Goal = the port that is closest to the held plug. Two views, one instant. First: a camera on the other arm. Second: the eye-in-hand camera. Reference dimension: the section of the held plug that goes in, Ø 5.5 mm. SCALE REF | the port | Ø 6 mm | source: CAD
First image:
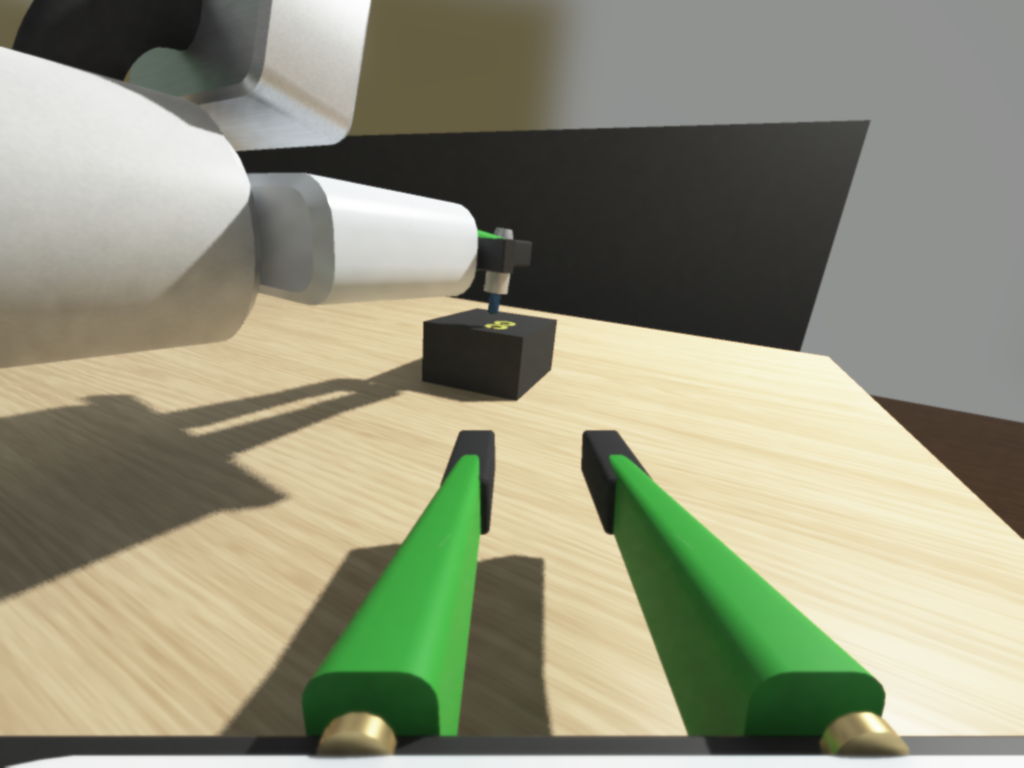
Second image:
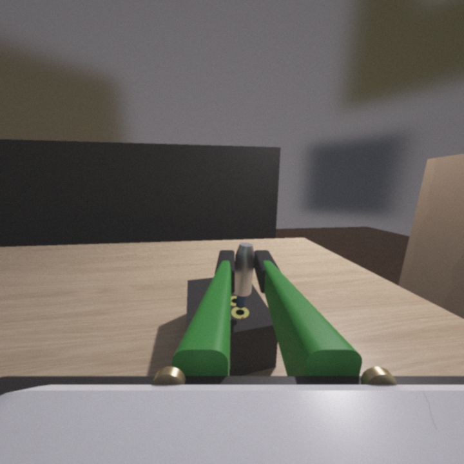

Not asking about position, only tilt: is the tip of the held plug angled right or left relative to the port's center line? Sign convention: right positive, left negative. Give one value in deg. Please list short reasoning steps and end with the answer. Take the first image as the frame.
Tip at (492, 313)
30 mm back along its center line: (501, 252)
If it were straight, that would be at (497, 251)
The difference has a component of 3.8 px right
At about 2.07 px/mm, that's 3.8 / 2.07 = 1.8 mm
Its tail end leans asin(1.8 / 30) = 3° that way, so its tip points left
Answer: -3
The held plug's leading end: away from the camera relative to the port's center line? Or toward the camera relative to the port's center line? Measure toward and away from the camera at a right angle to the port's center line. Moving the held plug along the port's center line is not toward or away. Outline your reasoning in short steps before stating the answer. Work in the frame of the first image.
The first image: tip at (492, 313), port at (496, 326)
The second image: tip at (240, 306), port at (240, 312)
Let g be the gap along the axis, d the offset away from the first image's camera, and s the offset to the right in the first image
s ≈ -2.4 mm
In the first image it looks 6.5 mm out along the axis: 0.98 g + 0.18 d = 6.5
In the second image it looks 0.0 mm across the axis (right is positive): -0.6 d + 0.8 s = 0.0
Solving: g = 7.2 mm, d = -3.2 mm
Answer: Toward
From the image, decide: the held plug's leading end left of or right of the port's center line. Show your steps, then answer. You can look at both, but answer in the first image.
Tip at (492, 313), port at (496, 326)
Gap along the axis ≈ 7.2 mm
Pushed straight in, it lands at (491, 327)
Its miss has a component of 4.6 px left
Scale that way ≈ 1.94 px/mm
Offset = 4.6 / 1.94 = 2.4 mm
Answer: Left
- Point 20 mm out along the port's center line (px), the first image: (499, 287)
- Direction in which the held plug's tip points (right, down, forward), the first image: [-0.15, 0.93, 0.35]
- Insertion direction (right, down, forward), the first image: [-0.09, 0.95, 0.31]
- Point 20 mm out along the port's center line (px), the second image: (240, 284)
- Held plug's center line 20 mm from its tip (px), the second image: (243, 277)
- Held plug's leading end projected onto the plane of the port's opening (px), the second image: (240, 316)
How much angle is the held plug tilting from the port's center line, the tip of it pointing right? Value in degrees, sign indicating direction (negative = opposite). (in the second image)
-4
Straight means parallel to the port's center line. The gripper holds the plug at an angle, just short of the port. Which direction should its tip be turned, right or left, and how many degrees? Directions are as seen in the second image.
Right, 4 degrees
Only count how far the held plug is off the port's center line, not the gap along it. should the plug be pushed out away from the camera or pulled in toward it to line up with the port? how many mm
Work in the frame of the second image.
pushed out away from the camera, 3.9 mm
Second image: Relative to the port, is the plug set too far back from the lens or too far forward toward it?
Too far forward toward the lens, 3.9 mm.
